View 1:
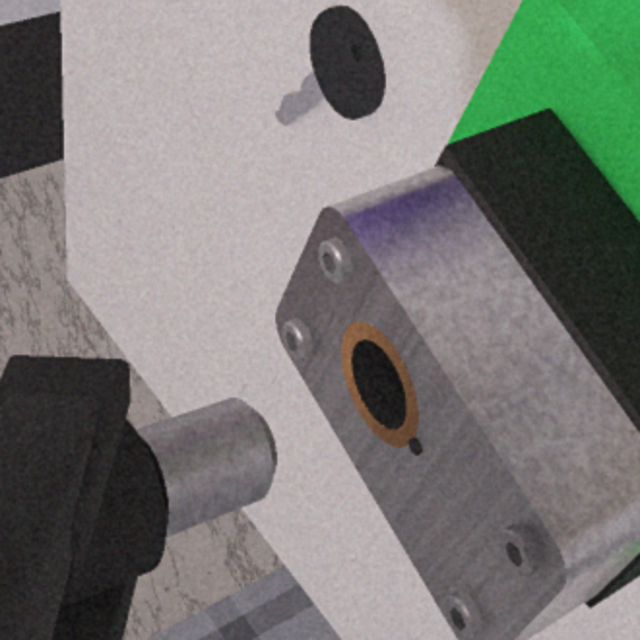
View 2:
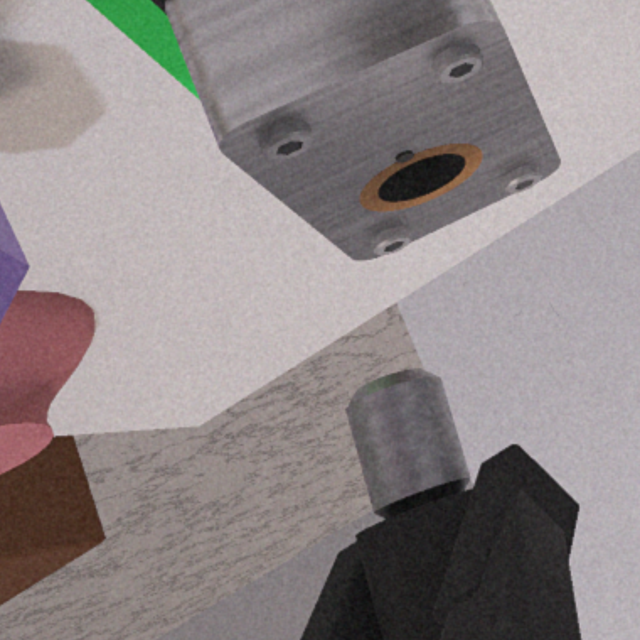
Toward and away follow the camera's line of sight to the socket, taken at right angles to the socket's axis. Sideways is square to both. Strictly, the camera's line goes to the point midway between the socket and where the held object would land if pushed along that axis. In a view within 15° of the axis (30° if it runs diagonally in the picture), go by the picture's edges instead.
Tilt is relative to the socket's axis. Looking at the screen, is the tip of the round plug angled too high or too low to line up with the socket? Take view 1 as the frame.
Too low

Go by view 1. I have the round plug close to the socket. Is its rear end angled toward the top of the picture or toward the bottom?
Top

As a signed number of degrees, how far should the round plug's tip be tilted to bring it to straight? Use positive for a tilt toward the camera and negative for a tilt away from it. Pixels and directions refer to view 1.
+5°

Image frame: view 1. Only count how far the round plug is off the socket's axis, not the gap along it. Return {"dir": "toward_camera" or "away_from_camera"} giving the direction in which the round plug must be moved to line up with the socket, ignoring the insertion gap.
{"dir": "away_from_camera"}

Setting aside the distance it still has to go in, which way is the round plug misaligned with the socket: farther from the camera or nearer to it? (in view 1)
Nearer

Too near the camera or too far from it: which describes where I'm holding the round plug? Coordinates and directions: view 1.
Too near the camera.
